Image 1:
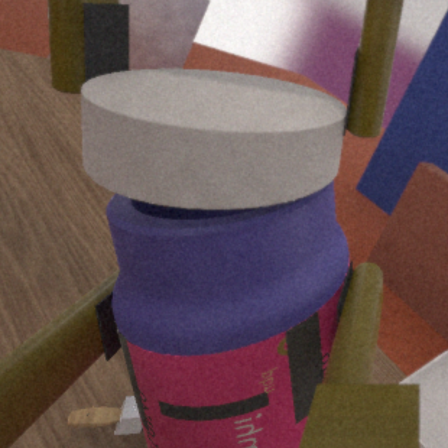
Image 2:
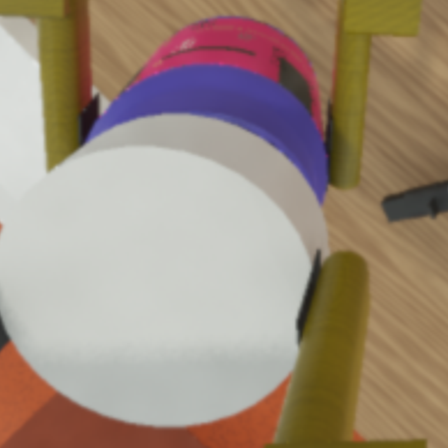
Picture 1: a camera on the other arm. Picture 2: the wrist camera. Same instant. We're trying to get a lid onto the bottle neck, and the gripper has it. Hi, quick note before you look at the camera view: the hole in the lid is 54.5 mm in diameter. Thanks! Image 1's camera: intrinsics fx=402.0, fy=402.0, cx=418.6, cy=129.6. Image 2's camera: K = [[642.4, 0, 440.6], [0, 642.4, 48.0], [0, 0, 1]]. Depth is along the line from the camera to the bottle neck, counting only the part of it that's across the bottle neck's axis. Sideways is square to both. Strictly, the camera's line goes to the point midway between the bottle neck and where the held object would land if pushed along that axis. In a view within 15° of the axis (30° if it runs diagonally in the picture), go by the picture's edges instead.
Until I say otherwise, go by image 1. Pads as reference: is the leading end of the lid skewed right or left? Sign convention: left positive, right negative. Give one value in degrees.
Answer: 0
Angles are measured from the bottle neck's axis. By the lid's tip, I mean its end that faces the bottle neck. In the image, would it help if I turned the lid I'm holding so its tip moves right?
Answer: Yes
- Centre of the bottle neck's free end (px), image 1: (230, 178)
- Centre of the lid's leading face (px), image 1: (226, 156)
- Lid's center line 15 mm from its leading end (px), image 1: (230, 101)
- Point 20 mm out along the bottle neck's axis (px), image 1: (219, 106)
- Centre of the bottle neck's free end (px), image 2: (193, 229)
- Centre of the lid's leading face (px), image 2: (189, 245)
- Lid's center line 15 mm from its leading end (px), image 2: (160, 288)
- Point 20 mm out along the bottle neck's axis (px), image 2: (177, 283)
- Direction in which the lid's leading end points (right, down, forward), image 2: [-0.02, -0.24, 0.97]
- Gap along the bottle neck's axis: 6.4 mm
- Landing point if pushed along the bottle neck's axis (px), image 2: (193, 230)
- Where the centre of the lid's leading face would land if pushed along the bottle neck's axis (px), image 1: (230, 178)
